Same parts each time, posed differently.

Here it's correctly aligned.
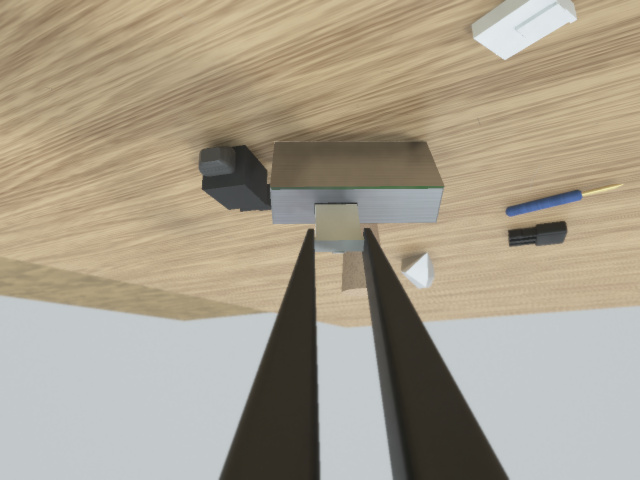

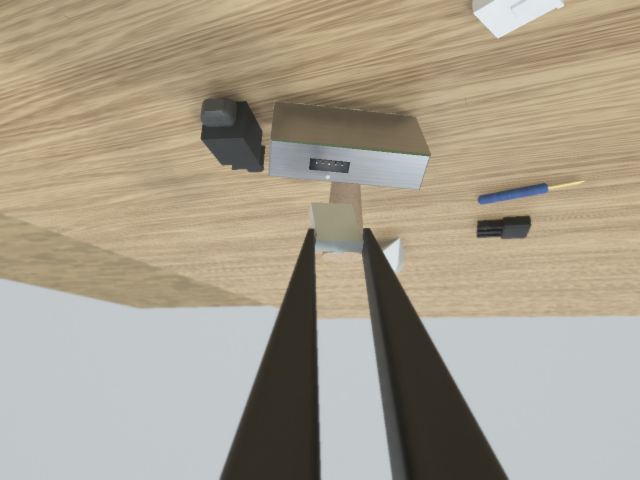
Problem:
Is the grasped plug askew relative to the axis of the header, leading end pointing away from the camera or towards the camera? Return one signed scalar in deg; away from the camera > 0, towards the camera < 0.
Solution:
-3
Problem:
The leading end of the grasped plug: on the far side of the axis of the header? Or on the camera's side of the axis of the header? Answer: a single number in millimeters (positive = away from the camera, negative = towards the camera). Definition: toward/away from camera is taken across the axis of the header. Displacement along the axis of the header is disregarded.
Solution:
6
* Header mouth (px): [329, 165]
